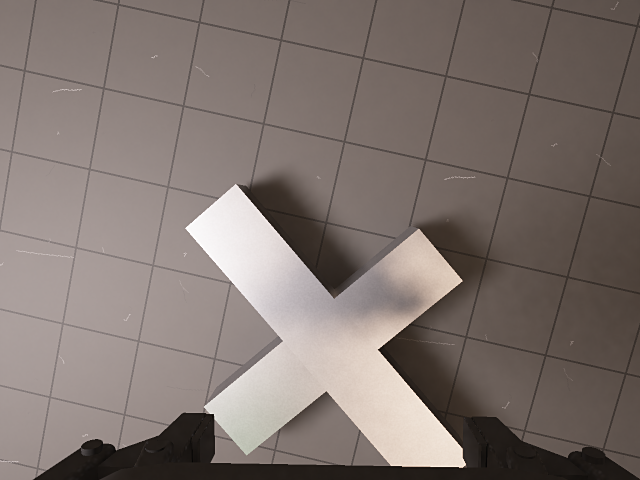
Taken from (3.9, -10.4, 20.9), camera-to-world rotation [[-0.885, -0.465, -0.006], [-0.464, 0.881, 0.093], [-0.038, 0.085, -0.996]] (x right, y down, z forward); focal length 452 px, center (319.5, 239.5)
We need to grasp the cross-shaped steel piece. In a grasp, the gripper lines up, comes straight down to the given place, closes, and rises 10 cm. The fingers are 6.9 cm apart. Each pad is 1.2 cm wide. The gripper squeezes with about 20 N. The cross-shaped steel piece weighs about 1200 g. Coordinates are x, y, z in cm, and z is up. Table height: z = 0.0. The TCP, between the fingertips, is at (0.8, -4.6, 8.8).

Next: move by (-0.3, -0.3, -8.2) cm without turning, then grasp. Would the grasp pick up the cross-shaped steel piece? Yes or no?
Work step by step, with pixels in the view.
Open fingertips: (271, 340) and (422, 341)
Their height above the table: 0.6 cm
Way in: a finger hits the cross-shaped steel piece at (265, 355).
Answer: No
